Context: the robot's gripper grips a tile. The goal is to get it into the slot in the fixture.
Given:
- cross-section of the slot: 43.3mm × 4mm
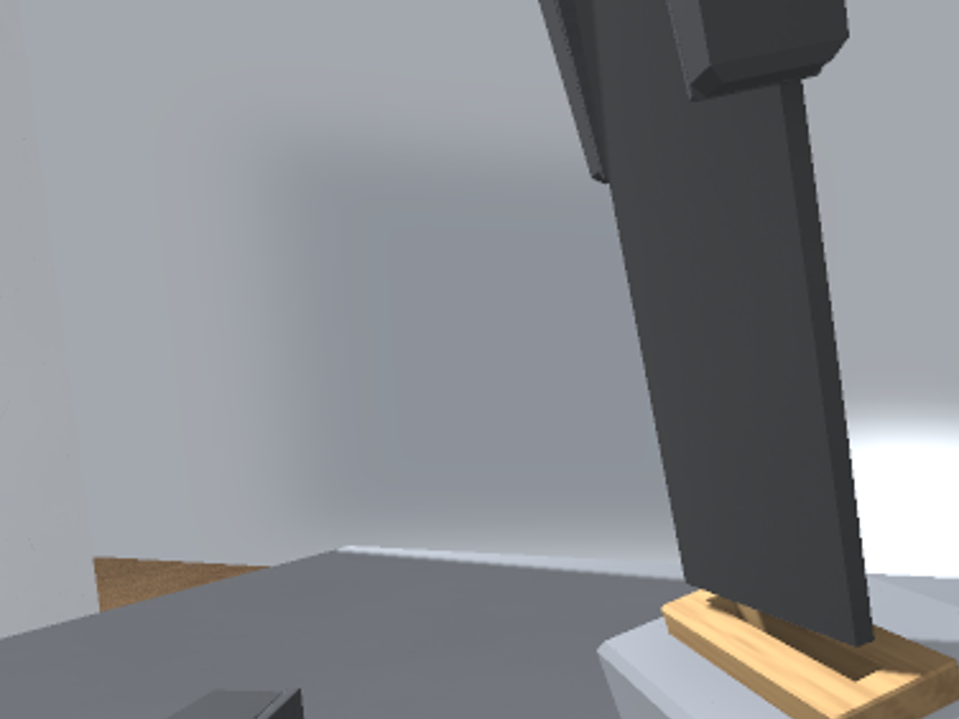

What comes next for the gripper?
Swing the tile's rear end 6.5° left, pivoting on its tip. Twist it 5.9° clockwise, as seen from its rear end. Move the tile 1 mm right and 1 mm to the near side. Then slide it straight in.

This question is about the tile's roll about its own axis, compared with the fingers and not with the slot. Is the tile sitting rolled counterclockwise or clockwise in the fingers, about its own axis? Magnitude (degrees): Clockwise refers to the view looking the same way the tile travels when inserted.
11.5° counterclockwise
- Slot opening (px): (782, 627)
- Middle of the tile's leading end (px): (767, 608)
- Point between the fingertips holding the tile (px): (693, 135)
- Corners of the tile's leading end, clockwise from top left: (685, 584), (700, 579), (874, 641), (856, 648)
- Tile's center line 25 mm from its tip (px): (734, 413)
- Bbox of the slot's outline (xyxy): [706, 589, 886, 680]
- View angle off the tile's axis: 72.1°
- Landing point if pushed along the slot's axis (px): (772, 628)
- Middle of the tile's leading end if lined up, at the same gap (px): (777, 608)
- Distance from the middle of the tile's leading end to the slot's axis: 1 mm
